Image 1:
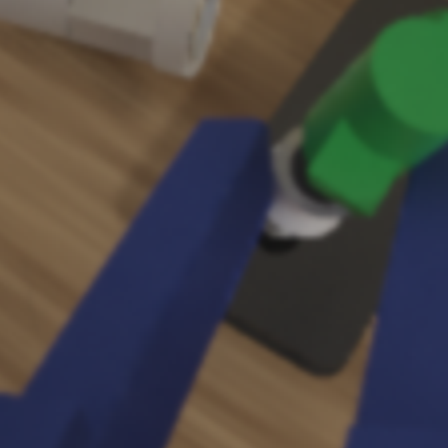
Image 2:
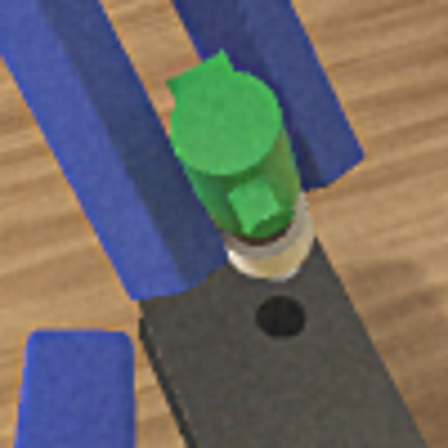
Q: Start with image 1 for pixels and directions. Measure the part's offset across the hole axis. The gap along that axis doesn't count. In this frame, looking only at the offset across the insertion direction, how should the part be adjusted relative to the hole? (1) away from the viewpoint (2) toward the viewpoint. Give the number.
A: 1
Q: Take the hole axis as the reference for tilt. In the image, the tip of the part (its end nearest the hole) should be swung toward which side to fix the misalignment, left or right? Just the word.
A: right
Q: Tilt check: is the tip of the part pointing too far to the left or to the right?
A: left
